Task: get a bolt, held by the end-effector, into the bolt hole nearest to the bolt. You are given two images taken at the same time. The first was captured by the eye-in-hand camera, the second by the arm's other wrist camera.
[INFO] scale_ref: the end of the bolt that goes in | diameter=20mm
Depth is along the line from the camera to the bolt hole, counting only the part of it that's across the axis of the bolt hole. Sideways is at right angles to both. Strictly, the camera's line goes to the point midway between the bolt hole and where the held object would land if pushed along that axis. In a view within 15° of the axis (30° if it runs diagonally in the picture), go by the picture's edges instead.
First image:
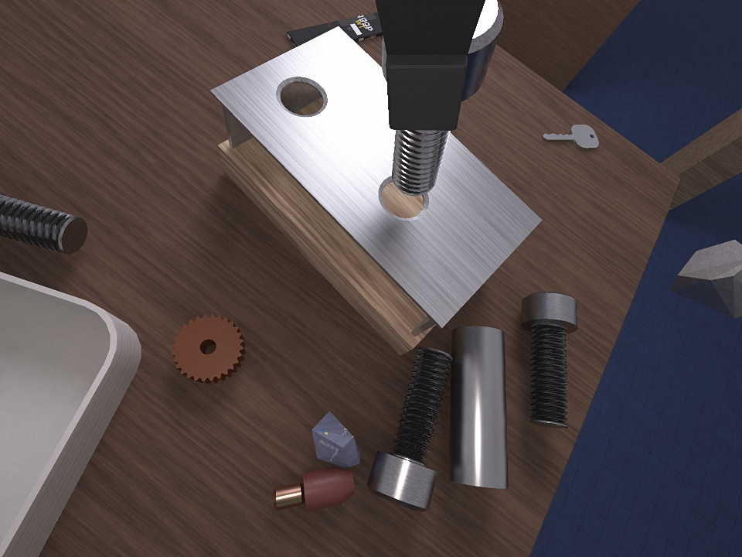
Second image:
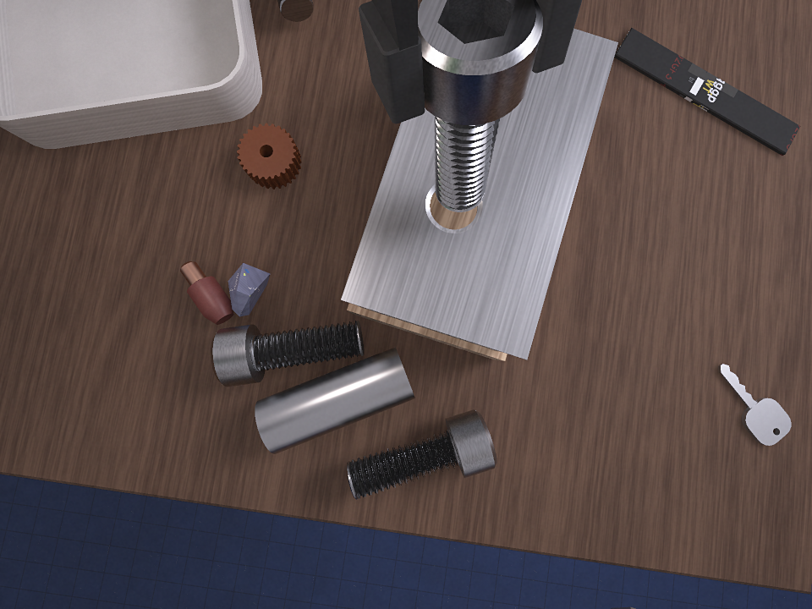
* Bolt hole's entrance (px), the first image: (403, 197)
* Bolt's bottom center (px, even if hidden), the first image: (414, 177)
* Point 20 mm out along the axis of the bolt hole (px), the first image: (417, 172)
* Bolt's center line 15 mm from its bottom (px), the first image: (418, 155)
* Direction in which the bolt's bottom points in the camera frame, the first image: [0.00, 0.34, 0.94]
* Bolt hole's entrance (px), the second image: (454, 205)
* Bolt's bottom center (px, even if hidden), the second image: (459, 191)
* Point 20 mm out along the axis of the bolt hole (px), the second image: (461, 188)
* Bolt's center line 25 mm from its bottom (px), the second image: (463, 151)
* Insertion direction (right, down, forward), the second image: [-0.03, 0.10, 0.99]
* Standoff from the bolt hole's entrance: 15.8 mm
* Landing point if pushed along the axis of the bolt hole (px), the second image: (454, 204)
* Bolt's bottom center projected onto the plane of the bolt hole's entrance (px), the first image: (403, 196)
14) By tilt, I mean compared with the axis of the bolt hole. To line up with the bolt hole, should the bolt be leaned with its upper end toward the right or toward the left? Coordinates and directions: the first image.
Its upper end should be leaned toward the right.
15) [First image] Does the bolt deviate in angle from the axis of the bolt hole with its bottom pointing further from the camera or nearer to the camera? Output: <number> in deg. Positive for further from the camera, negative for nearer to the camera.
6
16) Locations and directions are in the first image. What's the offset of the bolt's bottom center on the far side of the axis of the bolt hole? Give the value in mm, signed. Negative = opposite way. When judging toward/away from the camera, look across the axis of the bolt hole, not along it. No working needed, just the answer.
0.1
